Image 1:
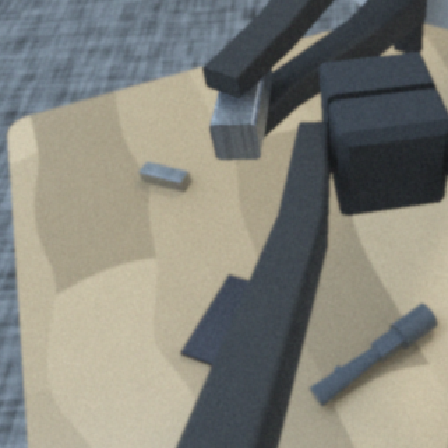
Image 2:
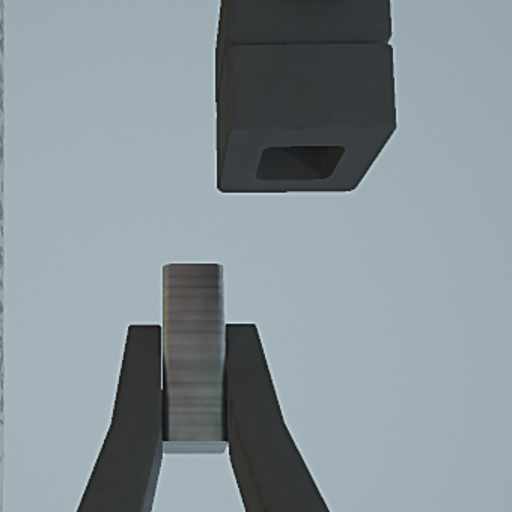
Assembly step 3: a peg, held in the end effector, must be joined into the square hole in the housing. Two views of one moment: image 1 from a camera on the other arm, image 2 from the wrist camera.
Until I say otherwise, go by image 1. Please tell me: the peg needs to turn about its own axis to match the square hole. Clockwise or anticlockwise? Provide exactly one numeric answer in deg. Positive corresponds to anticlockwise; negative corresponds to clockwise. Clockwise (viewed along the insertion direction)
+0.6

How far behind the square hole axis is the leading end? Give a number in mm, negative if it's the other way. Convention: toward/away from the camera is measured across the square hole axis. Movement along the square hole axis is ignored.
+11.4

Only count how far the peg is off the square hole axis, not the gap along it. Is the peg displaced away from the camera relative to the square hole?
Yes

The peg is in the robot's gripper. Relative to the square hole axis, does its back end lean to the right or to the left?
right

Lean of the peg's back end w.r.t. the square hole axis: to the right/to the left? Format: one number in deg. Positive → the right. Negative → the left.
+10.3

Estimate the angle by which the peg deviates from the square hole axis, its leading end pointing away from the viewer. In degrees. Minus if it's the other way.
-1.2
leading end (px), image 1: (235, 142)
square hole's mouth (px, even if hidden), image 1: (370, 98)
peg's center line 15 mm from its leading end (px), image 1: (243, 102)
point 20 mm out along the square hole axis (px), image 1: (353, 47)
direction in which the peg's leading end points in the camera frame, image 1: [0.01, 0.68, -0.73]
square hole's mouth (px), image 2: (298, 163)
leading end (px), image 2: (192, 277)
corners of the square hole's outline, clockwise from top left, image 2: (263, 146), (347, 145), (328, 179), (253, 180)
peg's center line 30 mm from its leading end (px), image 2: (193, 441)
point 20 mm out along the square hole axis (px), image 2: (302, 305)
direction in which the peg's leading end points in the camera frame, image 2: [0.01, -0.95, 0.30]
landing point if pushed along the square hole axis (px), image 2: (191, 235)
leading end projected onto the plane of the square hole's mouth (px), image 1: (237, 165)

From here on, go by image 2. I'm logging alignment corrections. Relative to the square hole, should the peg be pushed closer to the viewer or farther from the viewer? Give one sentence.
It should be pushed closer to the viewer.

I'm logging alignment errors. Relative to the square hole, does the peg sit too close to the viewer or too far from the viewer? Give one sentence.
It sits too far from the viewer.
